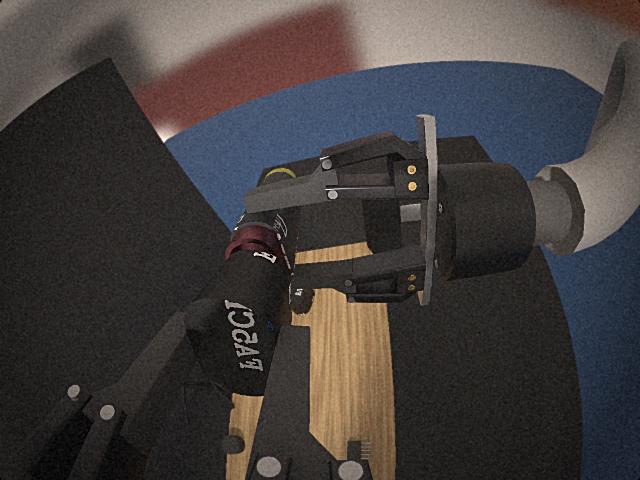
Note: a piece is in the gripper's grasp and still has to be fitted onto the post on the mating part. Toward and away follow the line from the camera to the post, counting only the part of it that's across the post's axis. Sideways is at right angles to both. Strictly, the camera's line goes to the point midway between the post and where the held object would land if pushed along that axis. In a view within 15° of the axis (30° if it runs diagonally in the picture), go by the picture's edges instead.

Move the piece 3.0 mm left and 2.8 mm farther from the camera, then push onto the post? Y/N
No. Swing the piece's rear end 6° right and 9° farther from the camera, pivoting on its leading end. Roll it 14° counterclockwise, as seen from its rear end. Then make that move, and guide it straight on.
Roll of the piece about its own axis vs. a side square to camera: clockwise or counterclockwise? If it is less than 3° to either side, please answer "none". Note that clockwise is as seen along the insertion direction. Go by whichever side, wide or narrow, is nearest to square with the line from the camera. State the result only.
Counterclockwise
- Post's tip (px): (257, 275)
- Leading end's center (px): (257, 298)
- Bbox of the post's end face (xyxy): [225, 238, 287, 304]
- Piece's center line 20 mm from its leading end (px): (244, 328)
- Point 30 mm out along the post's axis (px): (244, 320)
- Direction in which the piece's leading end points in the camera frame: [0.03, -0.36, 0.93]
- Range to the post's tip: 12.6 cm
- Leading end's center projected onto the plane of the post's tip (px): (264, 272)
